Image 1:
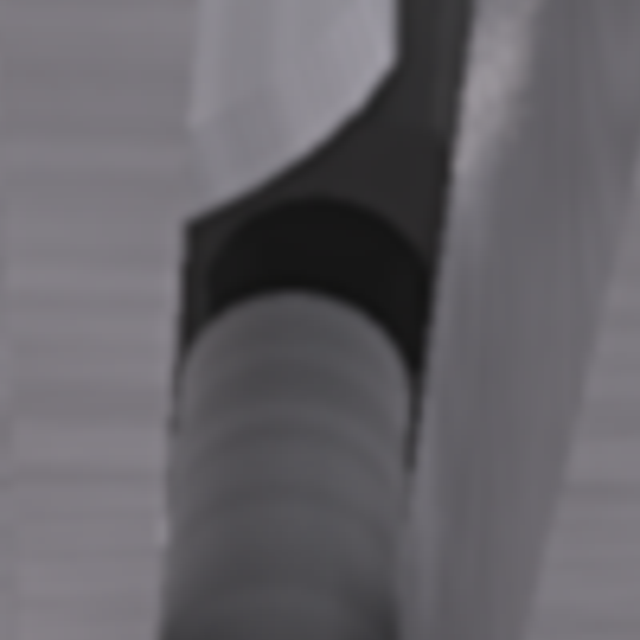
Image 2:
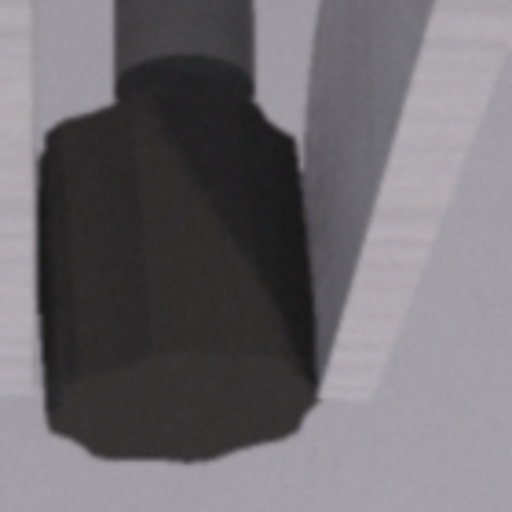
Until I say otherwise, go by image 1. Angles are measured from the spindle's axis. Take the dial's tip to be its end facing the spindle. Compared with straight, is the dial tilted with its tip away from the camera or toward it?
It's tilted with its tip toward the camera.

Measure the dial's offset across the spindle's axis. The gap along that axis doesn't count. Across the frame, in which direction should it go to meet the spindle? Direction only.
left

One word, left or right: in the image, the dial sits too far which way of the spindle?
right

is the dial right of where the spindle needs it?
yes

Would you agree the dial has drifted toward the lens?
Yes

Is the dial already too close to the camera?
Yes

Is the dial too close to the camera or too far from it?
Too close
